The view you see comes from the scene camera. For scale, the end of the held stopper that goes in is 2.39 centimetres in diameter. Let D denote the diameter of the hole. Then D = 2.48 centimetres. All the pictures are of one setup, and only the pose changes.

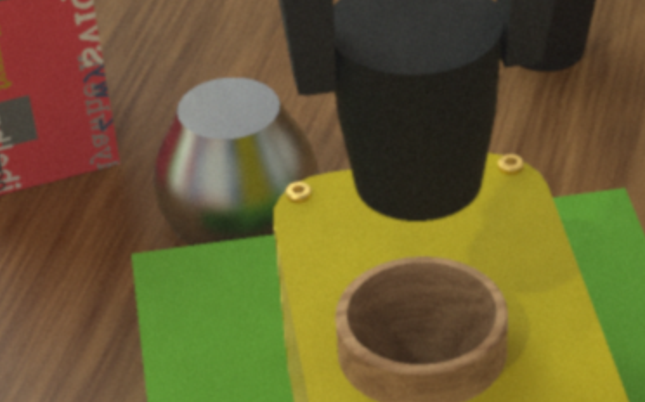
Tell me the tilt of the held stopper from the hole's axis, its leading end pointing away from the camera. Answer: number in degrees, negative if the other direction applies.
0
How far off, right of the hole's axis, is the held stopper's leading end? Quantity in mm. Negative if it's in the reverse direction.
0.0
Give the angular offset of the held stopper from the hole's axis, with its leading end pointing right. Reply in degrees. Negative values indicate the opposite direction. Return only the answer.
0
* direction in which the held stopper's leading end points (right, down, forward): [0.02, 0.72, 0.70]

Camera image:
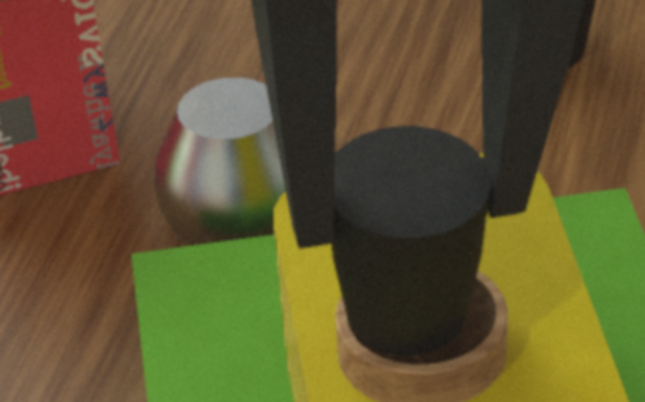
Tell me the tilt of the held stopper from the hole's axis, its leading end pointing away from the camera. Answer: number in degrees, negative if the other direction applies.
+3
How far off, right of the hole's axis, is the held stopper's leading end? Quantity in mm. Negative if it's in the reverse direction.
-2.5
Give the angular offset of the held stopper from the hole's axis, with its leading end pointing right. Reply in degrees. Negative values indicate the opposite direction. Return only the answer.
-2
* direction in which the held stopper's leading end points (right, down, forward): [0.00, 0.68, 0.74]

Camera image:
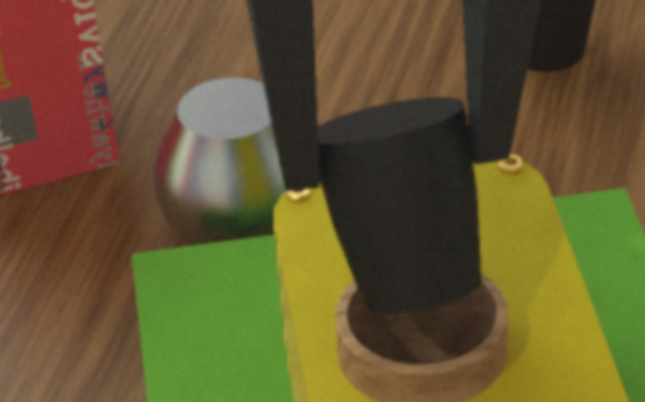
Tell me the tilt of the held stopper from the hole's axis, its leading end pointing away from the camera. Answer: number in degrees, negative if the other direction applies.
-25
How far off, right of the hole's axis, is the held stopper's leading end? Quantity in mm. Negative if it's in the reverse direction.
+0.2
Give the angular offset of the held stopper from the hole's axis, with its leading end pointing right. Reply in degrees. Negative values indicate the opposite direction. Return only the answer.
+10
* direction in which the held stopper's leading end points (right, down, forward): [0.20, 0.92, 0.32]
